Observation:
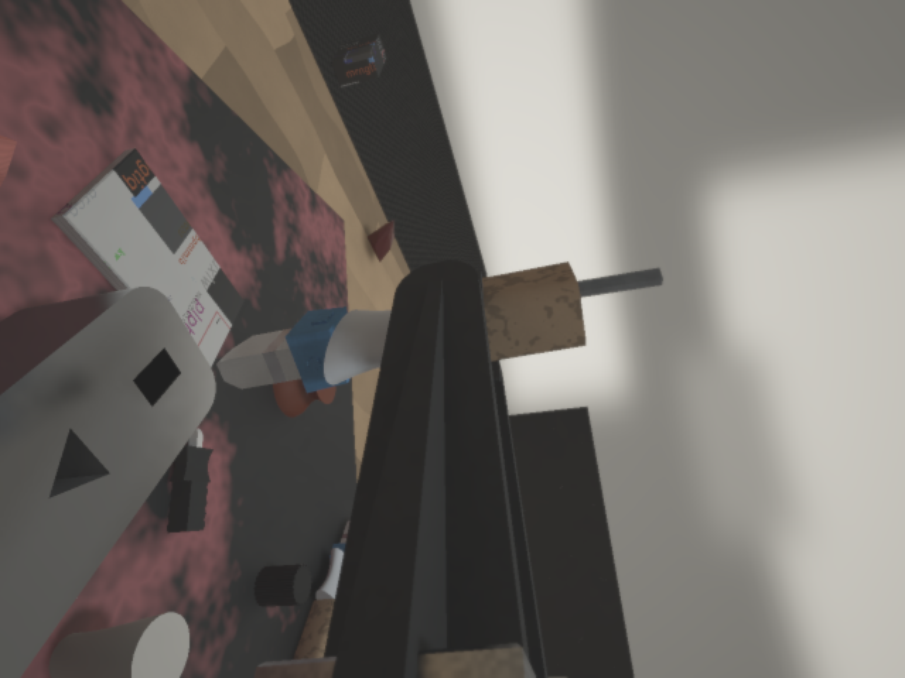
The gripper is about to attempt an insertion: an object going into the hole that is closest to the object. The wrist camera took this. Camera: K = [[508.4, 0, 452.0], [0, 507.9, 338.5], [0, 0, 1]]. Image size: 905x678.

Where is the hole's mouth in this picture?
(158, 376)

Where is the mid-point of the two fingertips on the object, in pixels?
(452, 312)

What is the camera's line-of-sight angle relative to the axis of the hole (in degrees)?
48°

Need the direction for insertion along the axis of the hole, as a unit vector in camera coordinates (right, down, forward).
[-0.97, 0.14, 0.20]

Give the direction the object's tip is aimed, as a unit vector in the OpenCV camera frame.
[-0.97, 0.17, 0.16]

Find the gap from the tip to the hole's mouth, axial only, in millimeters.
23.9 mm

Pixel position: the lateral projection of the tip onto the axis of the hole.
(235, 365)

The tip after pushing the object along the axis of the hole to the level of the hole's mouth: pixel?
(149, 376)

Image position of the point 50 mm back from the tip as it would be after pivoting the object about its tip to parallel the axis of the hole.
(413, 337)

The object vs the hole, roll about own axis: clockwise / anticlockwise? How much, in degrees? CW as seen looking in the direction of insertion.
Clockwise, 9°

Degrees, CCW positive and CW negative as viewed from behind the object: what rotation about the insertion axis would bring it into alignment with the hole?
9°

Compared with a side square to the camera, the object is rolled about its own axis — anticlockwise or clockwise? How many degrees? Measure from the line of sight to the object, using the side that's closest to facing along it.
Anticlockwise, 22°

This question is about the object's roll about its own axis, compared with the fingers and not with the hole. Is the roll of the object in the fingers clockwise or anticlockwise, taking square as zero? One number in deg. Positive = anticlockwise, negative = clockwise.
-19

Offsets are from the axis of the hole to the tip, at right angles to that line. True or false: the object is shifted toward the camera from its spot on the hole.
True

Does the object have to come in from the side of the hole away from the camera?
No

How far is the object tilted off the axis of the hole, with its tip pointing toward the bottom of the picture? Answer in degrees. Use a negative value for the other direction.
2

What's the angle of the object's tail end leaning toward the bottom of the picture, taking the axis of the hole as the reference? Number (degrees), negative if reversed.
-2

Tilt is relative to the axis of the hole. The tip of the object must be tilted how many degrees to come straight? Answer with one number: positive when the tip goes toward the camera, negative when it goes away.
-2°

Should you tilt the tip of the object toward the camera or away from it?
away
